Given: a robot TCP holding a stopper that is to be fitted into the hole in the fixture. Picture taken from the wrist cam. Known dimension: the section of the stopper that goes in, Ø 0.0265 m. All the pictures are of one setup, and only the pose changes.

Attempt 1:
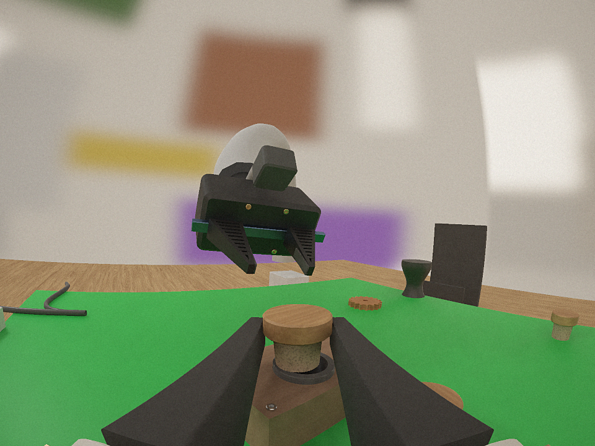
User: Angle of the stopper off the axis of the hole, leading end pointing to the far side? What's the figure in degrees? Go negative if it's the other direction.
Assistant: 0
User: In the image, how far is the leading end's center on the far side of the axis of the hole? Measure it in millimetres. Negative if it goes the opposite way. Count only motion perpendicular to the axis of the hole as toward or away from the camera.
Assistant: -1.4
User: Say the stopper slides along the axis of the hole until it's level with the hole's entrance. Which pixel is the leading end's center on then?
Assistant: x=297, y=362

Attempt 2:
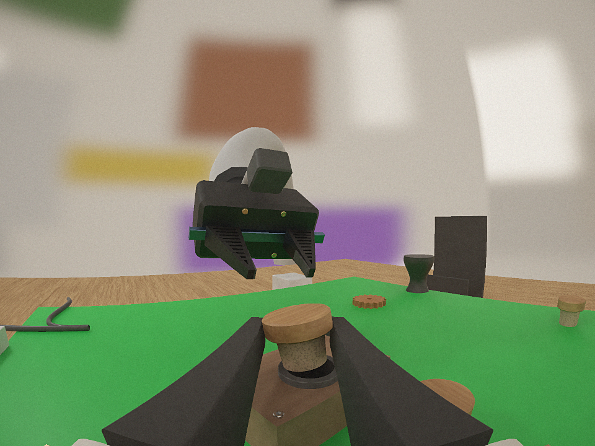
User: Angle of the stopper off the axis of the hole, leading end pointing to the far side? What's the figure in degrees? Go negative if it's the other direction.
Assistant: -3
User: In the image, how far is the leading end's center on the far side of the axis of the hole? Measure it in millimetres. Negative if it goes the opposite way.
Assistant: 1.4
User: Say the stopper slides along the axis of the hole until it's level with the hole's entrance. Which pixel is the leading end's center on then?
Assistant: x=304, y=364

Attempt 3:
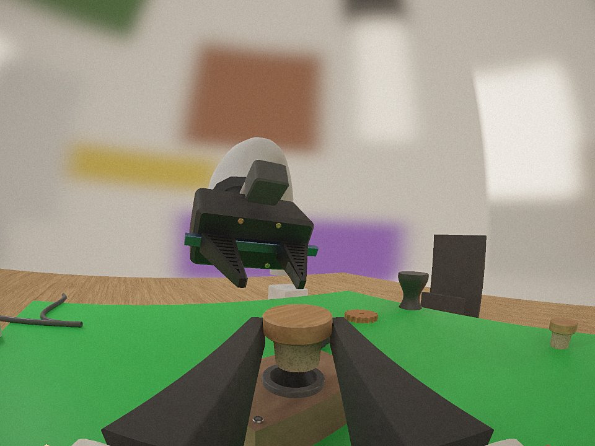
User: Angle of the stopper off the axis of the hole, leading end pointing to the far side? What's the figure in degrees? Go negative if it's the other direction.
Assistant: 2
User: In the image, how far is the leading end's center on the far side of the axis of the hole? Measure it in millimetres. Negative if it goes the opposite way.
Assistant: 1.6
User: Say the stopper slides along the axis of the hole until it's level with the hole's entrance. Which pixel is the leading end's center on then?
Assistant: x=296, y=374

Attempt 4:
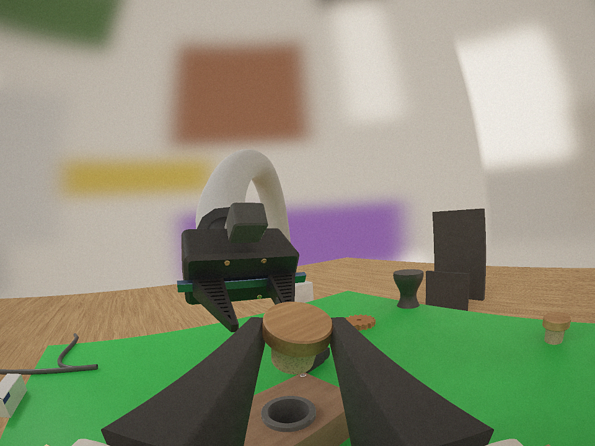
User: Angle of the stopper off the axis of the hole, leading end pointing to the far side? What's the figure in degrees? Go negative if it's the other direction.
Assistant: 17
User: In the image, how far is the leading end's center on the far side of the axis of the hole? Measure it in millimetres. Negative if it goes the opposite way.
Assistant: -3.4
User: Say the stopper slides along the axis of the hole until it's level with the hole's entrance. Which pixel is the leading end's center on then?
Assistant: x=297, y=412

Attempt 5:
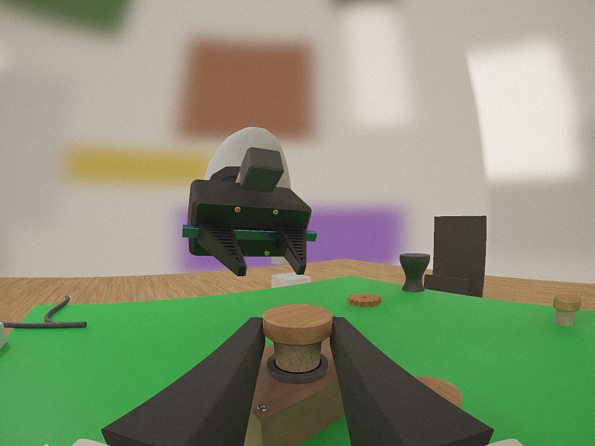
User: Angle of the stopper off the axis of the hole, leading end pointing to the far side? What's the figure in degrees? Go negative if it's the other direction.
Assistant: 0
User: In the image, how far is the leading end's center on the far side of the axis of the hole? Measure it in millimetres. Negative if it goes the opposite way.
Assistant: 0.0
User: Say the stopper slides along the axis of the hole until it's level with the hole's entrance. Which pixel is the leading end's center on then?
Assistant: x=297, y=361

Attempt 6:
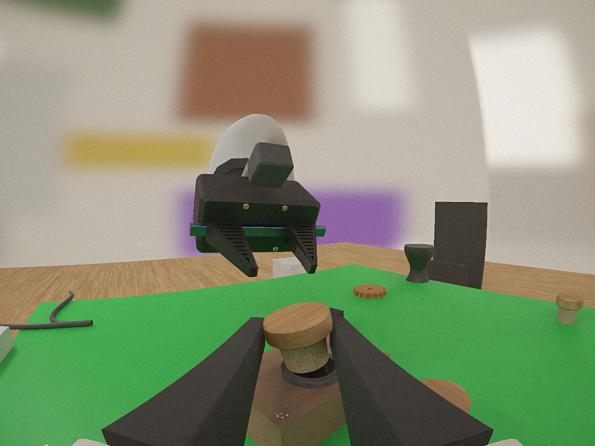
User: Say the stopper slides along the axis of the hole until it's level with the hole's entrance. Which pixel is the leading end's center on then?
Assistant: x=307, y=364

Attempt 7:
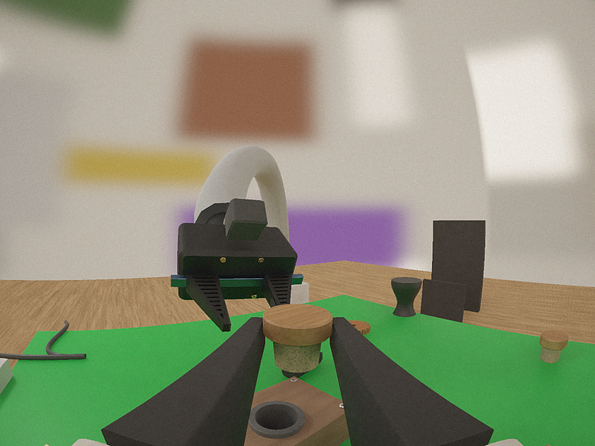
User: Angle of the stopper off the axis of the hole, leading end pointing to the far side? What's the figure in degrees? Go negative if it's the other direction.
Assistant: 1
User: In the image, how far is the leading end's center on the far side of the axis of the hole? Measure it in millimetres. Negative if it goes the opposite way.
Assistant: -1.2
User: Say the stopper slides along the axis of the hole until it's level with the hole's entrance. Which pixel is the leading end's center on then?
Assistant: x=296, y=417

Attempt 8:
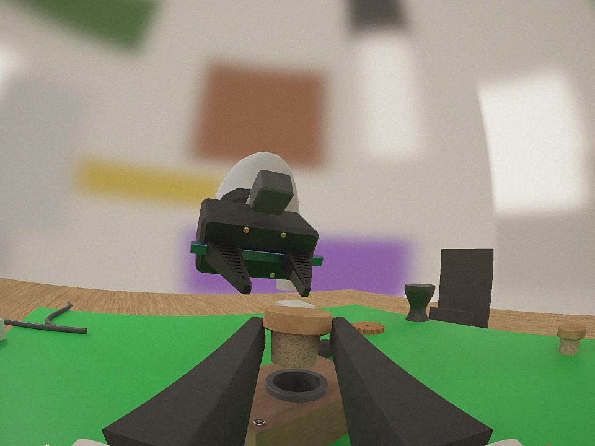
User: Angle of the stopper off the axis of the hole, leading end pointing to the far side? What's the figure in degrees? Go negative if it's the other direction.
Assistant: -6
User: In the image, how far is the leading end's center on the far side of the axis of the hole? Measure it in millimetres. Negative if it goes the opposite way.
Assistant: 0.1
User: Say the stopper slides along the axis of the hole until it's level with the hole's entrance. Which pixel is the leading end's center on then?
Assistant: x=292, y=380
